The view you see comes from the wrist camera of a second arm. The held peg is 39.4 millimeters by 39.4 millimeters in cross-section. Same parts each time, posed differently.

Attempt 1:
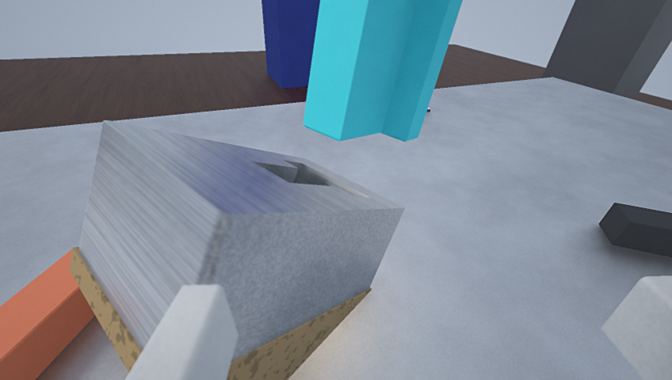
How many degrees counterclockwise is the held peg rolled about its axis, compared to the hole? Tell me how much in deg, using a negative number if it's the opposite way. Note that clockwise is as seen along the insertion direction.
2
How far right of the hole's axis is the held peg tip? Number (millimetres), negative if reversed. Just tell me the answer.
11.1
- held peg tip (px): (352, 129)

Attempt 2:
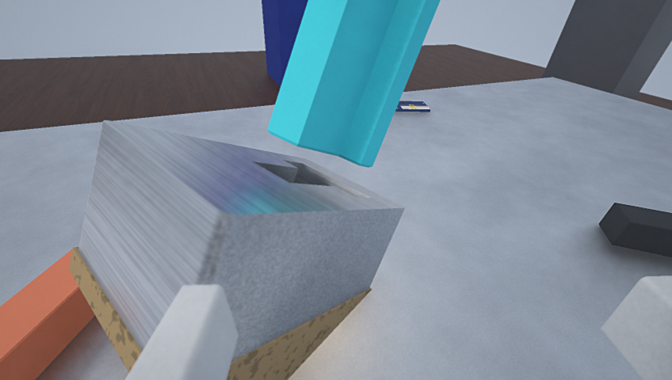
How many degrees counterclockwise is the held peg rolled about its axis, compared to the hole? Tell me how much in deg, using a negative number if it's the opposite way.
0
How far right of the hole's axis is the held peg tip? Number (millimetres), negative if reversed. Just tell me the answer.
-1.4
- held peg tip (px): (313, 147)

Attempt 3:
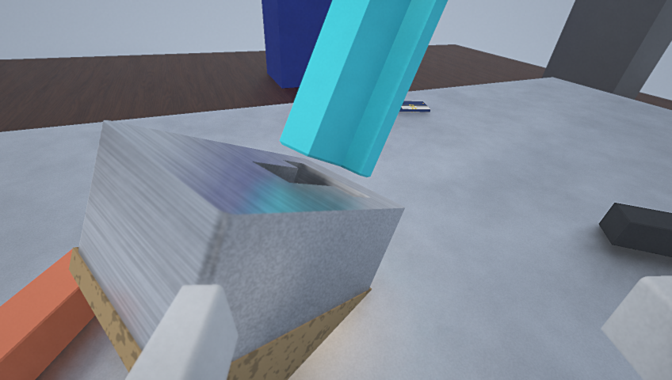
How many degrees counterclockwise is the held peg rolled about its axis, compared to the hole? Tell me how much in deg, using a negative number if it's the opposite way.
2
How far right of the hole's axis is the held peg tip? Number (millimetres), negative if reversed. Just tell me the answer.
2.2
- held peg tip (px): (318, 158)

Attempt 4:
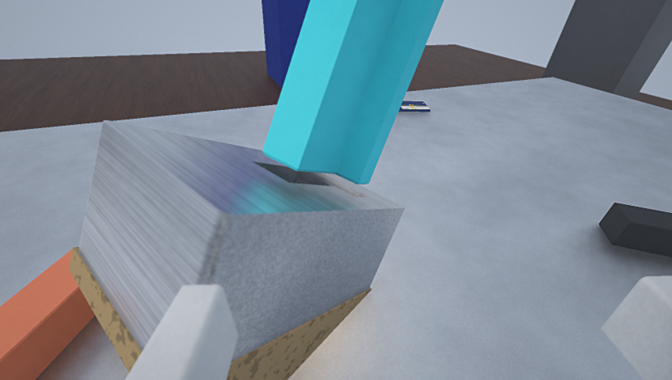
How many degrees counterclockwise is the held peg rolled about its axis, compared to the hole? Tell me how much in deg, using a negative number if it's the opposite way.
6
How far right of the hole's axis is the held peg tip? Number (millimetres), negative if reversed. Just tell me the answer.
-0.4
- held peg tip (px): (309, 166)

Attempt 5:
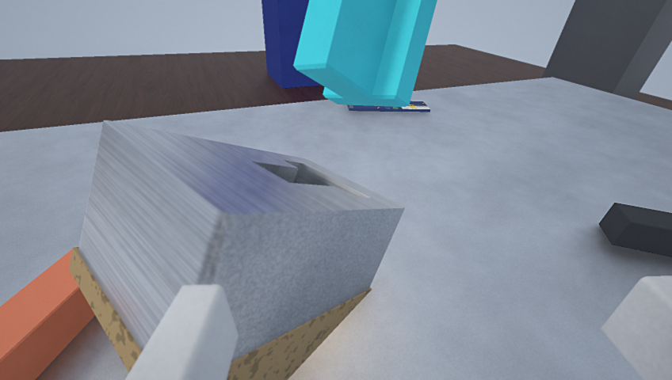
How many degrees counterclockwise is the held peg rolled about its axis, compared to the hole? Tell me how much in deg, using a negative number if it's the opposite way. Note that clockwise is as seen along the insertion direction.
-8
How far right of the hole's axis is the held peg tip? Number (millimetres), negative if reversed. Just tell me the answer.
1.9
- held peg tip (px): (342, 89)

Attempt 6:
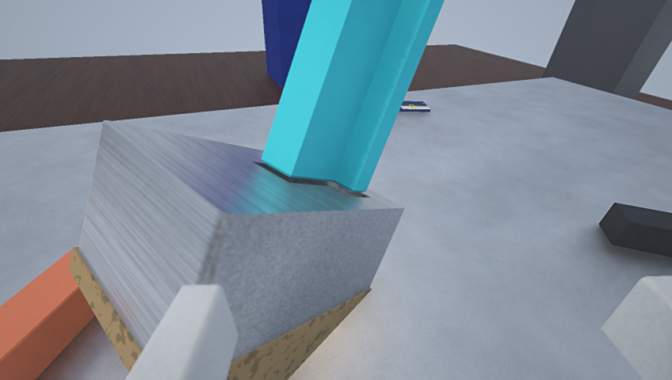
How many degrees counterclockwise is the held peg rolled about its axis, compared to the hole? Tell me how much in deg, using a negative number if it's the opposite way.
0
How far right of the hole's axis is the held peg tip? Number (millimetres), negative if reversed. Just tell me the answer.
0.0
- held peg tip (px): (307, 173)

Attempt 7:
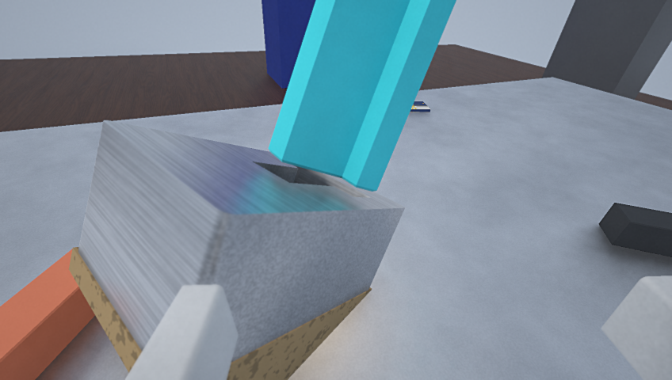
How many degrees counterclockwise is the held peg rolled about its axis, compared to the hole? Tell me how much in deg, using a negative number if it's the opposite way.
-24
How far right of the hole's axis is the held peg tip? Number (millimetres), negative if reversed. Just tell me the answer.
2.6
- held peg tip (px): (315, 168)
